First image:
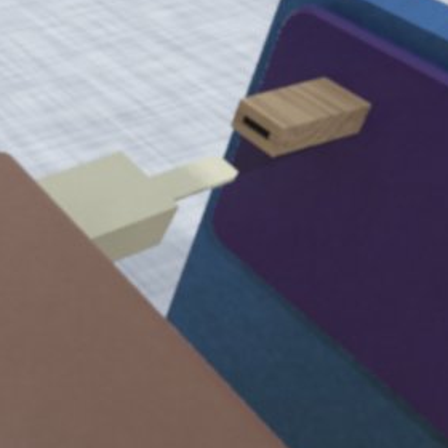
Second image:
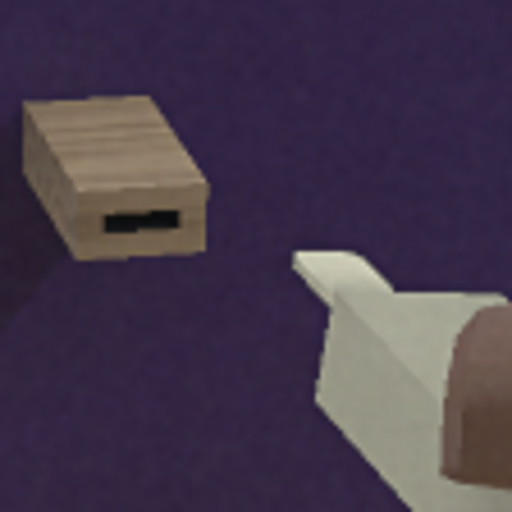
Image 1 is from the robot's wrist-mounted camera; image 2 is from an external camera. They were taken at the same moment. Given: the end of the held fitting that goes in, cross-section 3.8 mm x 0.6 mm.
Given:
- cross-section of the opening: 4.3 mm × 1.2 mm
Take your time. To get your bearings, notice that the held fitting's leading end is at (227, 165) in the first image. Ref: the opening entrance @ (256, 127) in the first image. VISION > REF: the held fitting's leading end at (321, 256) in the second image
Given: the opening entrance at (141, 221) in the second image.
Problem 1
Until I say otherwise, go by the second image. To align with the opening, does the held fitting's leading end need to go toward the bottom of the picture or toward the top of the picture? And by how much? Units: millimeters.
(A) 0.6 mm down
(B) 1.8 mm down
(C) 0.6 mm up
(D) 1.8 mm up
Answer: B
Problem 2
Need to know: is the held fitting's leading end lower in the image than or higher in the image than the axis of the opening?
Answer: higher
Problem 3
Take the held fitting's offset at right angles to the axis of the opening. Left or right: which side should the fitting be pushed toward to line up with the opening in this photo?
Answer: left
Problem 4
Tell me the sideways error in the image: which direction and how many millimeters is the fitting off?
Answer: Right, 7.0 mm
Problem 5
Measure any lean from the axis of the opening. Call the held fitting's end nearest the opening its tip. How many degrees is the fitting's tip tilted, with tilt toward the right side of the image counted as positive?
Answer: -5°
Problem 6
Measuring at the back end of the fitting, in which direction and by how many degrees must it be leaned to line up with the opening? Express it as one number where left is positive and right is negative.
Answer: +5°
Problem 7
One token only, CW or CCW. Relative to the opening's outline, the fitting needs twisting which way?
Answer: CCW
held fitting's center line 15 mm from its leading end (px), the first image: (123, 203)
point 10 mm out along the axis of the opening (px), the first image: (189, 145)
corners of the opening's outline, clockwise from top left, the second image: (103, 214), (180, 209), (180, 229), (102, 234)
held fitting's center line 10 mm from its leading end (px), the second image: (389, 327)
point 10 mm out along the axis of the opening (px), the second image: (186, 291)
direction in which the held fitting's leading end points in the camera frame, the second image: [-0.32, -0.39, 0.86]
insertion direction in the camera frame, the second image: [-0.24, -0.40, 0.89]
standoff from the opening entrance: 11.3 mm
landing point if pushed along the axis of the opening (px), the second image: (266, 178)
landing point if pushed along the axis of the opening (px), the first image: (305, 143)
